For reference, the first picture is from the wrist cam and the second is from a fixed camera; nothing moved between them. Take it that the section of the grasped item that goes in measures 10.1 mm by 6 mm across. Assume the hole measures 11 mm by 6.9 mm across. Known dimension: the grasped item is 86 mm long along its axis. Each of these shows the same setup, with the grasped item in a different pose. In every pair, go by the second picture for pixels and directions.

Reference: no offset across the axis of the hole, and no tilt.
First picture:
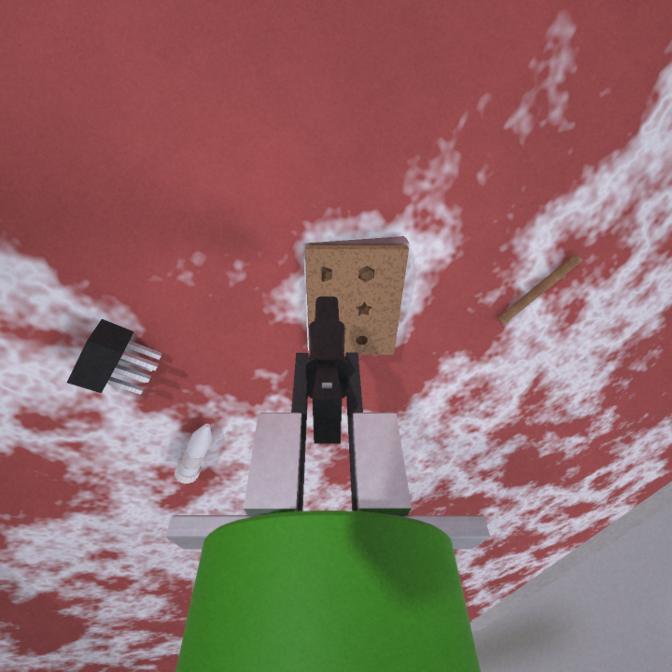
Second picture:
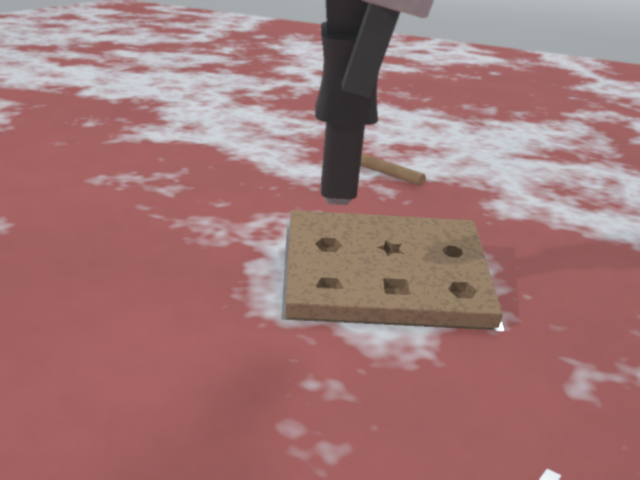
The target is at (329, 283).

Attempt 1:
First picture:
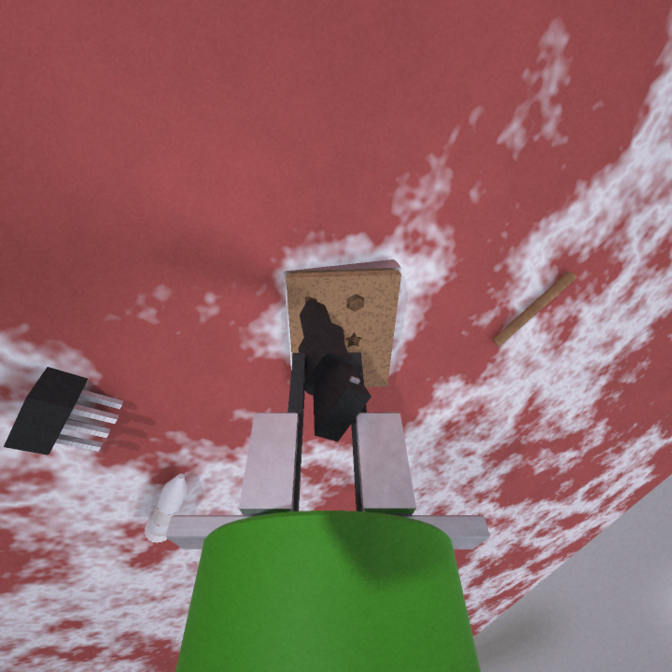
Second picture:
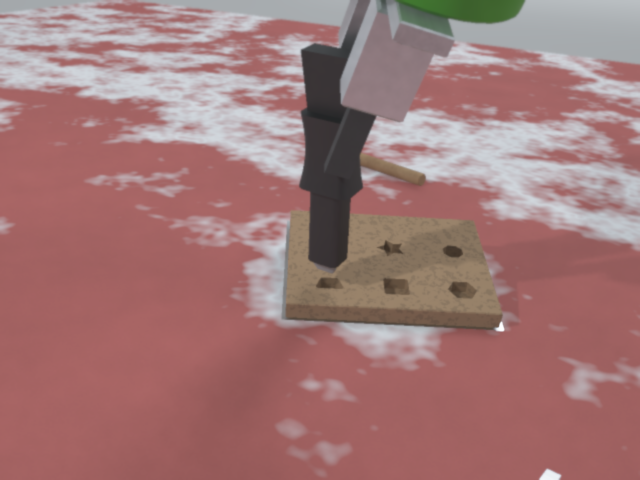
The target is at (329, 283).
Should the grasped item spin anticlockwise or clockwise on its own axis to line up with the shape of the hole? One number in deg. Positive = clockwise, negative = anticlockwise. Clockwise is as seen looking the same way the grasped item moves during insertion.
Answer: -29.7

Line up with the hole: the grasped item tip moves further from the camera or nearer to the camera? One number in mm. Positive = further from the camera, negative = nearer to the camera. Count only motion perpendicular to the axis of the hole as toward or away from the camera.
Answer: 0.1

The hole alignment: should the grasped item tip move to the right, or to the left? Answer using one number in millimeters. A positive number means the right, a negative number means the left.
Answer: 1.4

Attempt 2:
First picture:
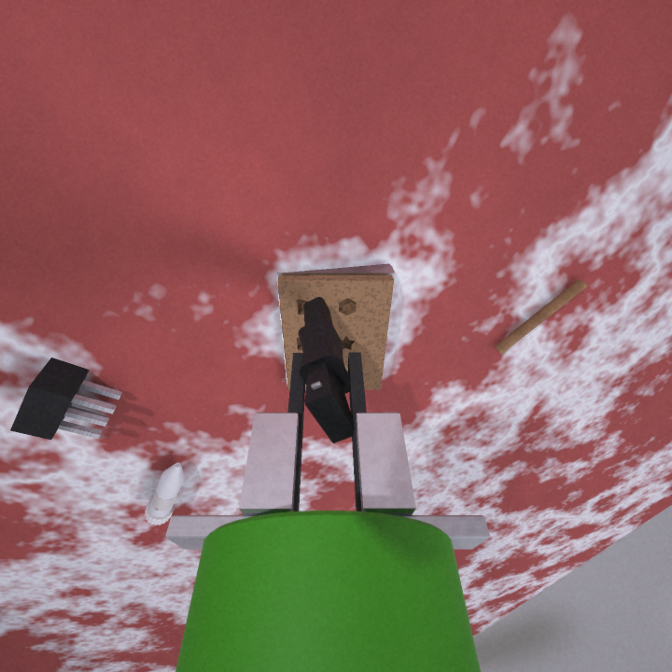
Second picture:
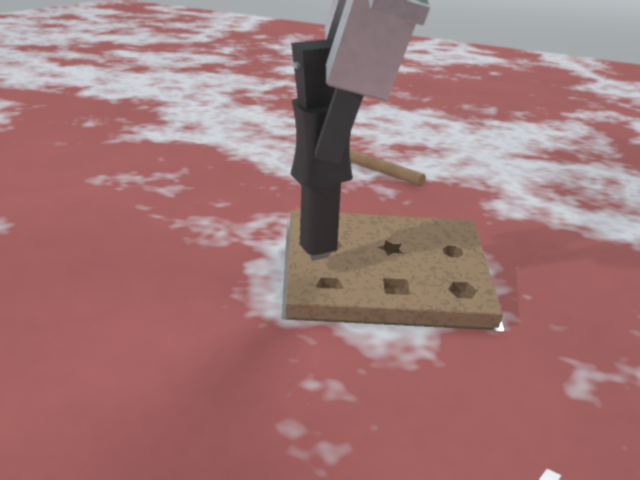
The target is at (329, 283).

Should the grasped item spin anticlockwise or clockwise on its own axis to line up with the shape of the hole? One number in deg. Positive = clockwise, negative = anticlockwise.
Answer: 24.9

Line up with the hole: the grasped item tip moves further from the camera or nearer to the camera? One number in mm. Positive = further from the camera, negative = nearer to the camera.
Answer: -7.7

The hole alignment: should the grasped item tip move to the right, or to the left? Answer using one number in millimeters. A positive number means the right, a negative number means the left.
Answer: 5.6

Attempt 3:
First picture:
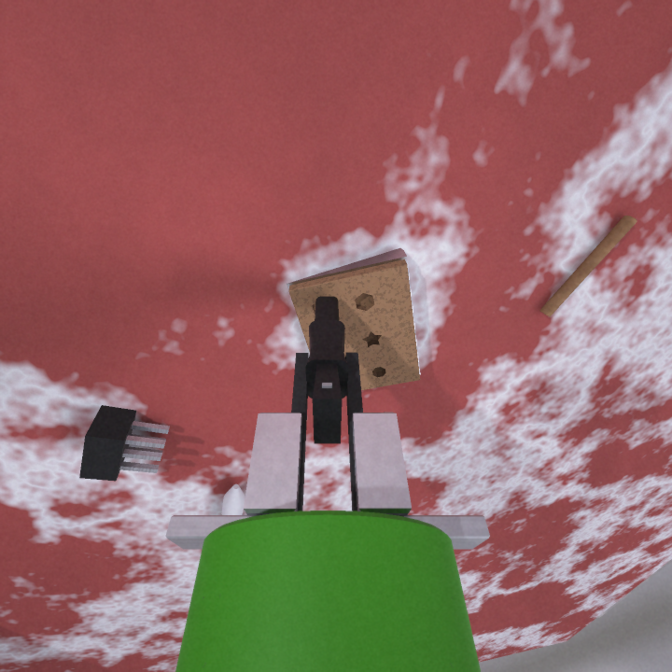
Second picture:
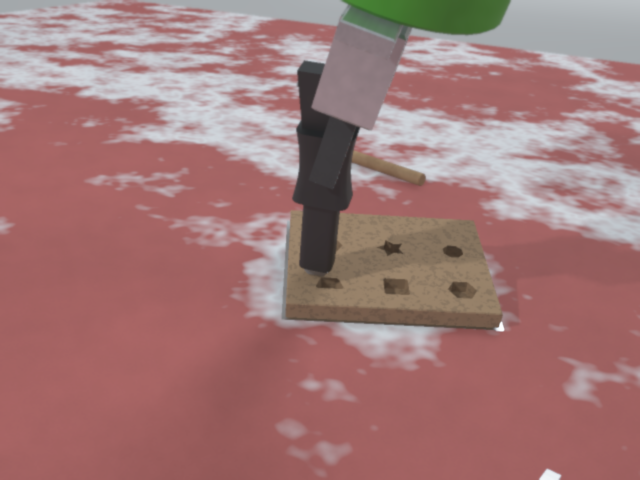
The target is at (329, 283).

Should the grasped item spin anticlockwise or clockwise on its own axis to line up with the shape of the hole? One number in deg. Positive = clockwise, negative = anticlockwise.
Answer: -13.6

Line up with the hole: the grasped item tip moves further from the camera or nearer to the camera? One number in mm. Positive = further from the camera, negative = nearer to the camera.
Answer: -5.0

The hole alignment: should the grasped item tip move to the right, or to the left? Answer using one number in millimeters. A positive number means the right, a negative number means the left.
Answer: 5.7

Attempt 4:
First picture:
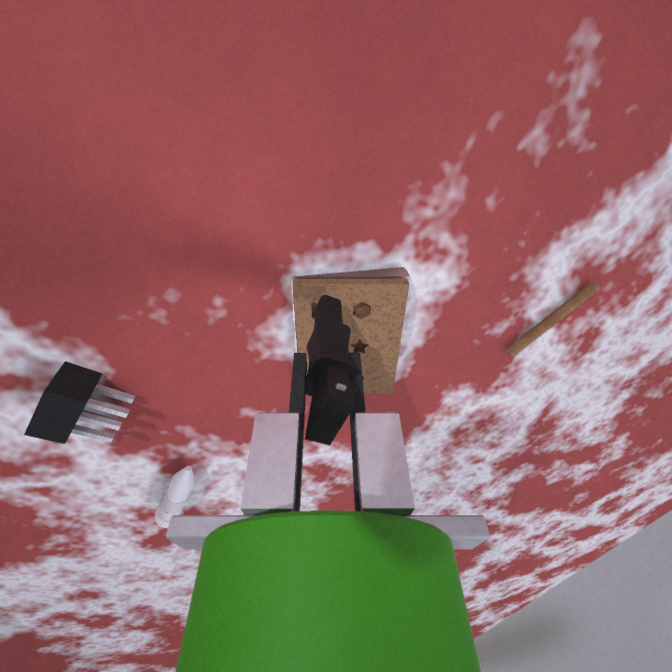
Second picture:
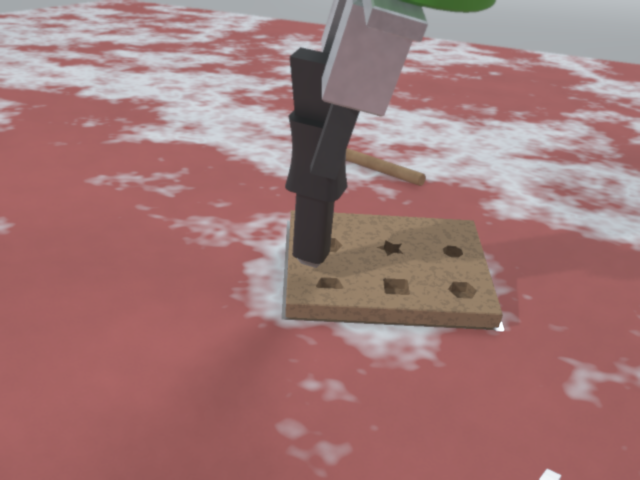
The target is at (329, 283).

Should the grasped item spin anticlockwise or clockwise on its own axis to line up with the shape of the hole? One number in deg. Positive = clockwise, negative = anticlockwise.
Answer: -21.7

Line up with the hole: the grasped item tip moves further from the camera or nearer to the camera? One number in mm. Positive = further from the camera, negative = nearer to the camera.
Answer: -5.7

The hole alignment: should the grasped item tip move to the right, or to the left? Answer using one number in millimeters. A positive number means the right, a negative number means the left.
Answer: 8.4
